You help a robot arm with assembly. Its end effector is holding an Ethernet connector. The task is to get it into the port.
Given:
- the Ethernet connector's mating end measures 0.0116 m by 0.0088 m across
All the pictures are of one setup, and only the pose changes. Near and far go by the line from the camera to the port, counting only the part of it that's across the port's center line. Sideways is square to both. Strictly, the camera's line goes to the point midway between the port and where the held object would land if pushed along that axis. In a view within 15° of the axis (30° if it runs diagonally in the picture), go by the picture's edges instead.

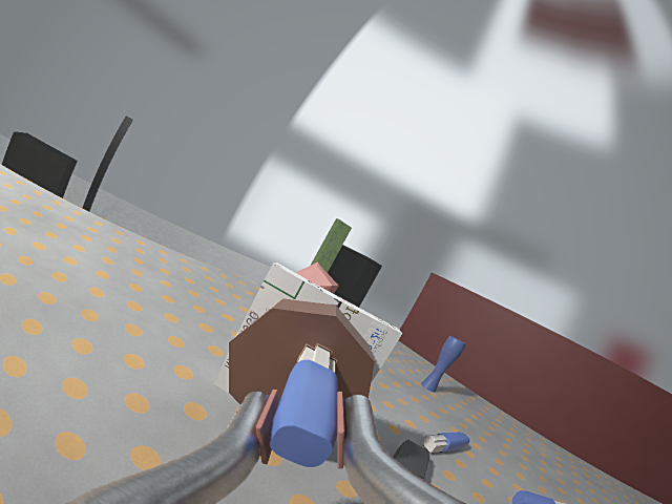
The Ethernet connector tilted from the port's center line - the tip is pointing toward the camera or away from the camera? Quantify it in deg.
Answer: 0°
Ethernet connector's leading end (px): (316, 360)
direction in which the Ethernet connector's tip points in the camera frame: [0.00, 0.00, 1.00]

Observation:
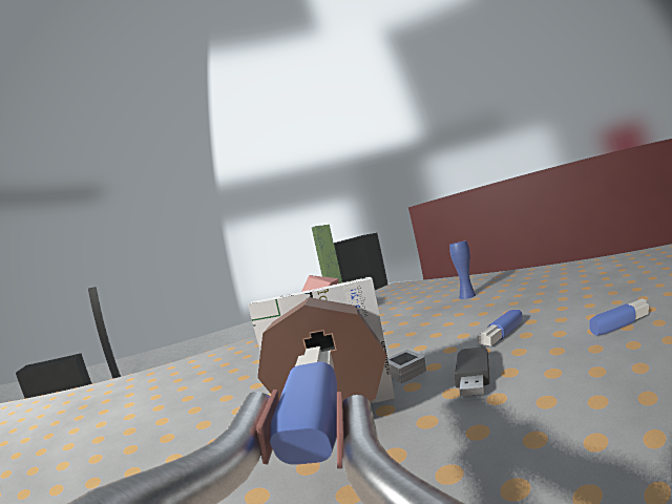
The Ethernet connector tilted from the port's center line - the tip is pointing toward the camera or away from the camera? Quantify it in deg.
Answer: 0°
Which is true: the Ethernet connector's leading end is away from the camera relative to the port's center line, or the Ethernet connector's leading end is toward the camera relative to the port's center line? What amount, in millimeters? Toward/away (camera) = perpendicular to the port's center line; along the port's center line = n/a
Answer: away, 0.1 mm
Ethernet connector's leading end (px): (316, 361)
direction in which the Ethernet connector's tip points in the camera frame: [0.00, 0.00, 1.00]

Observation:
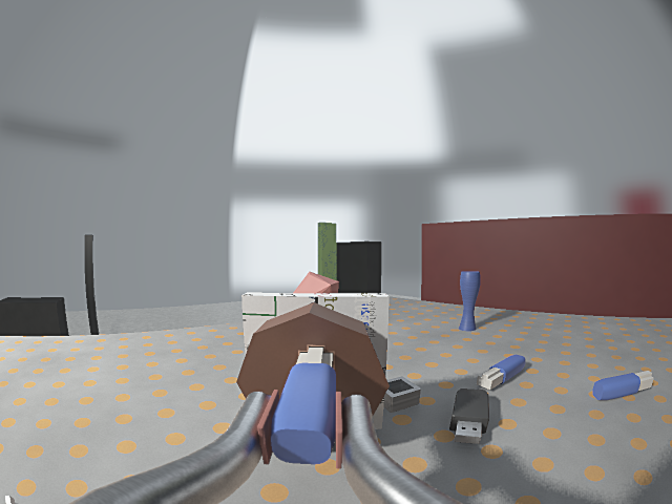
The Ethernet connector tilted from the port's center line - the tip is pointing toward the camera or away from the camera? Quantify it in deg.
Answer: 0°
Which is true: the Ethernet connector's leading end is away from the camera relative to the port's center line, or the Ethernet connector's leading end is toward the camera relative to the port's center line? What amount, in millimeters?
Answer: 0.0 mm
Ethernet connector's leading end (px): (316, 361)
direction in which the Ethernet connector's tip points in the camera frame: [0.00, 0.00, 1.00]

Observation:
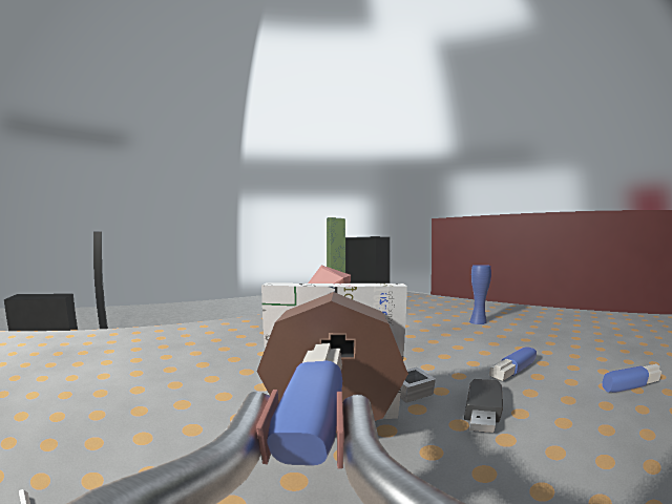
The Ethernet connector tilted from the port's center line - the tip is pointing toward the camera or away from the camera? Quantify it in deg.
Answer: toward, 2°
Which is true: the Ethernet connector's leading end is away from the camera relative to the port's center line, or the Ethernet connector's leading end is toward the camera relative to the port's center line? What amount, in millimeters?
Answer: away, 2.7 mm
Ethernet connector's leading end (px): (325, 357)
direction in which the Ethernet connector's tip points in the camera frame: [0.08, -0.05, 1.00]

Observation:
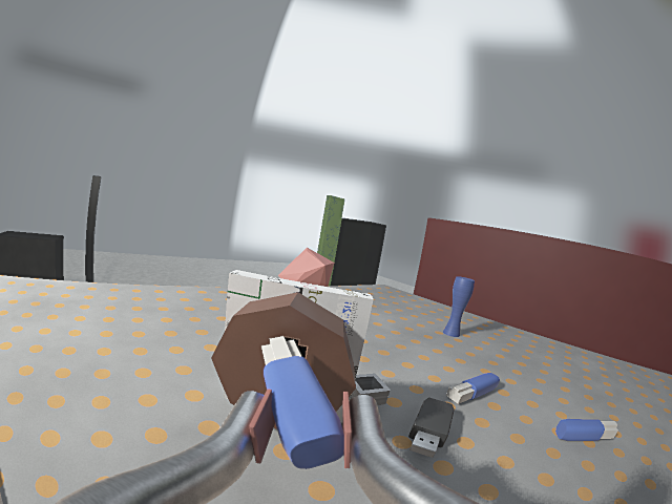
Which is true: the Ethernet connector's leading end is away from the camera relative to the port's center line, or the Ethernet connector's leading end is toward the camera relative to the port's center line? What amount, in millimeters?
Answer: toward, 1.2 mm
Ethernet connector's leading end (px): (278, 350)
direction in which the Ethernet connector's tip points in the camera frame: [-0.35, -0.14, 0.93]

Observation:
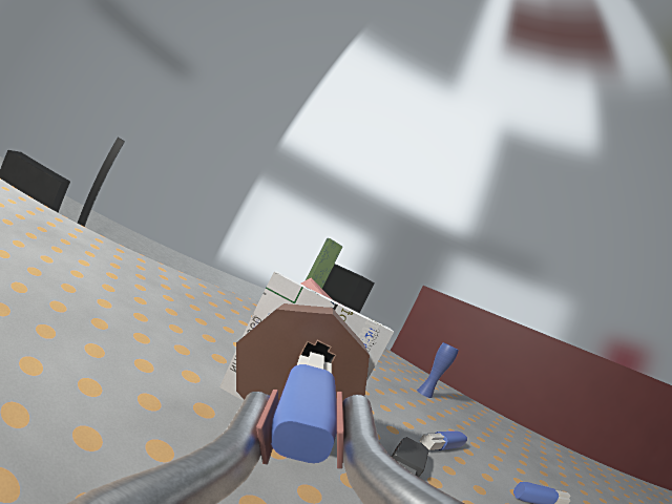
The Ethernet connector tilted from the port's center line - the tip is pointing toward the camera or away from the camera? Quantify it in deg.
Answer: 0°
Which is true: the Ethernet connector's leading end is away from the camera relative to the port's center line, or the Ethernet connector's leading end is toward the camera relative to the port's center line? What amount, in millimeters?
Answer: away, 1.2 mm
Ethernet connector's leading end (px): (313, 367)
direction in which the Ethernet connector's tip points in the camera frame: [-0.03, 0.08, 1.00]

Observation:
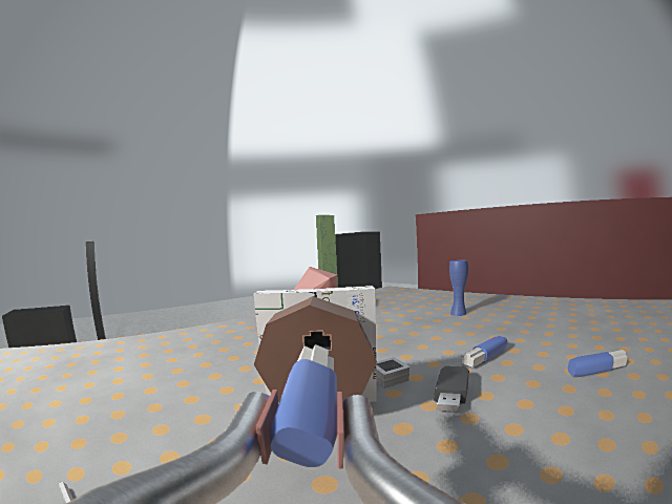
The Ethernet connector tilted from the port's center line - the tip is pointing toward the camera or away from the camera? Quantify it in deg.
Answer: away, 1°
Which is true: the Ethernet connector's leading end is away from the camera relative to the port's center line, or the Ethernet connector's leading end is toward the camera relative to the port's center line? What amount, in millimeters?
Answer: toward, 3.8 mm
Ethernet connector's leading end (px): (315, 359)
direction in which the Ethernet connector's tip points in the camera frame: [-0.01, -0.02, 1.00]

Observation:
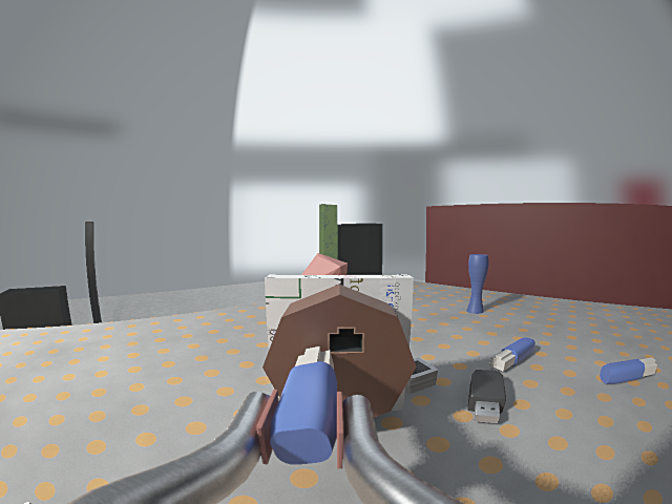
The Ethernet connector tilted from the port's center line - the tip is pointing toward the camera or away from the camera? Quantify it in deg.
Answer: away, 4°
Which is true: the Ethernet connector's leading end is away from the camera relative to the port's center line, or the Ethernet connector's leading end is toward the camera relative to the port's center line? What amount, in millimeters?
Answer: away, 6.9 mm
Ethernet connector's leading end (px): (316, 361)
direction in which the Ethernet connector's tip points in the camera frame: [0.00, 0.00, 1.00]
